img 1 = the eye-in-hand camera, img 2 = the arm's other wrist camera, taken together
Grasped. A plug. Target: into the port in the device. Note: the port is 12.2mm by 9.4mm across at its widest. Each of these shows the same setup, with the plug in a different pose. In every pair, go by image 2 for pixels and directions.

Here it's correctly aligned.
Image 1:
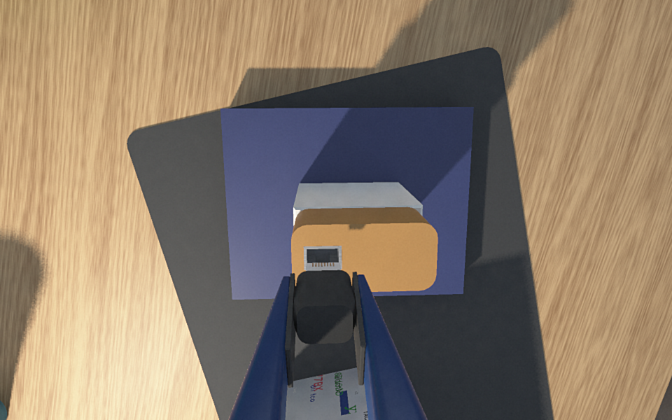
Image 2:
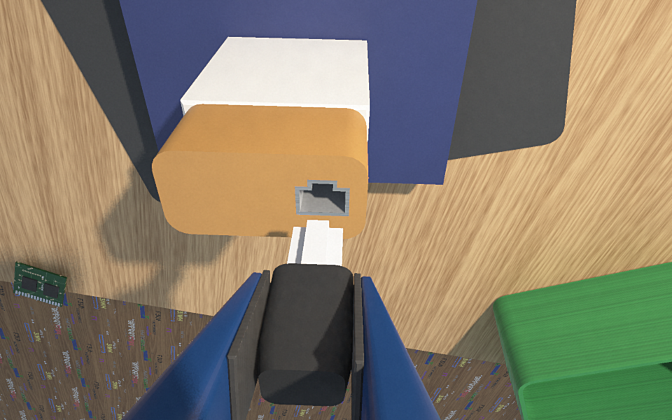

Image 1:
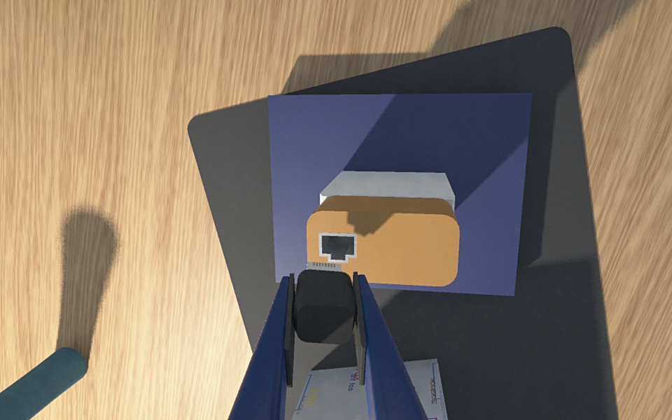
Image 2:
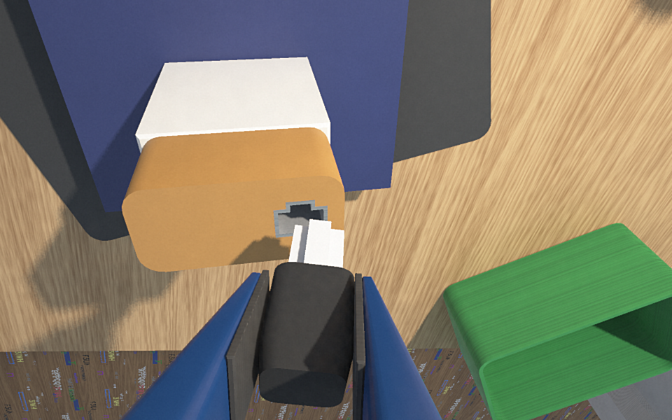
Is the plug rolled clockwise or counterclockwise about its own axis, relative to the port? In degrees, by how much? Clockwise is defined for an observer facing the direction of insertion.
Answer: Clockwise, 6°
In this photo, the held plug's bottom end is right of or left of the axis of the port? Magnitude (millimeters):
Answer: Right, 3.6 mm
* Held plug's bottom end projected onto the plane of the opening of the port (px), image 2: x=311, y=204

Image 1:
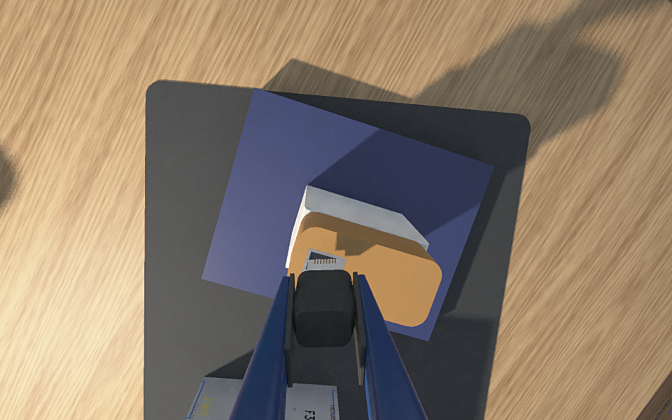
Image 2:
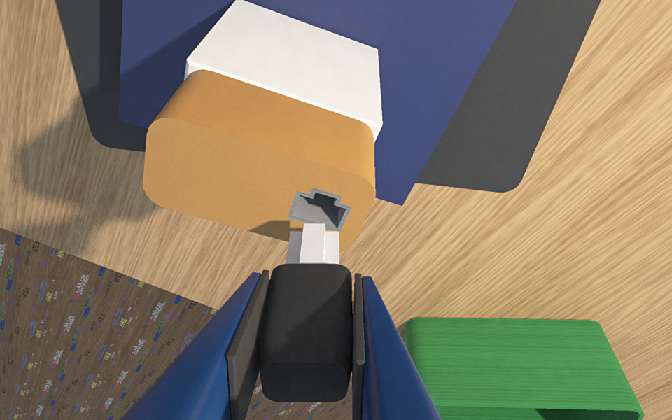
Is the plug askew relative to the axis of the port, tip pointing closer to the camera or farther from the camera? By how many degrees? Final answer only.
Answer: Farther, 6°
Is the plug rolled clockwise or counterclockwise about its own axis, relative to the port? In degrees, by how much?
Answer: Counterclockwise, 19°
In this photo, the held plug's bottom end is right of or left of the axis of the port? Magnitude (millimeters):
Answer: Left, 0.1 mm
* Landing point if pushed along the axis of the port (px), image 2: x=318, y=217

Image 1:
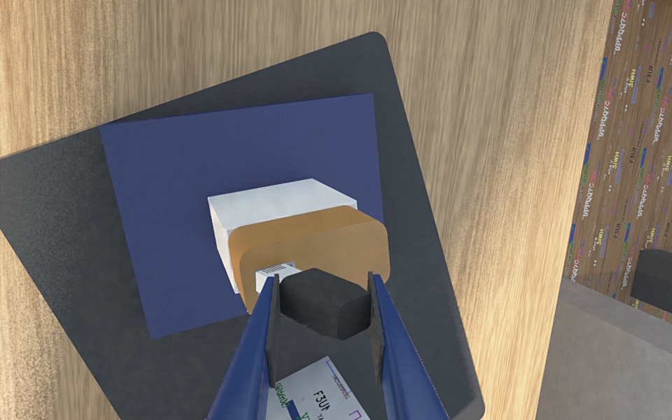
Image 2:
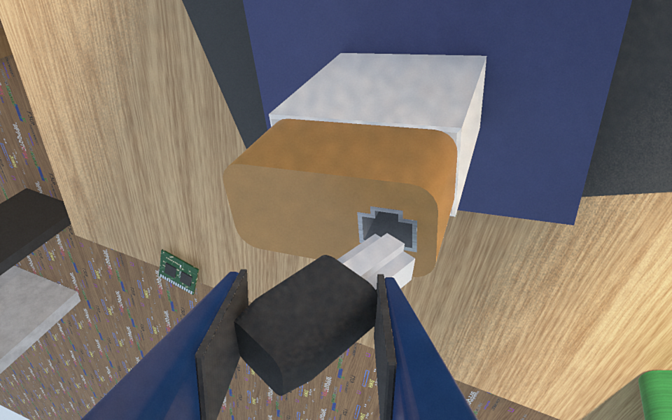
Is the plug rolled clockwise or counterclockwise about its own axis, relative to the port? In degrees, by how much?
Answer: Clockwise, 7°
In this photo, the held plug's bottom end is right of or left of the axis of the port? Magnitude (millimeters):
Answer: Right, 3.6 mm
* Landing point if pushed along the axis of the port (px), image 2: x=398, y=243
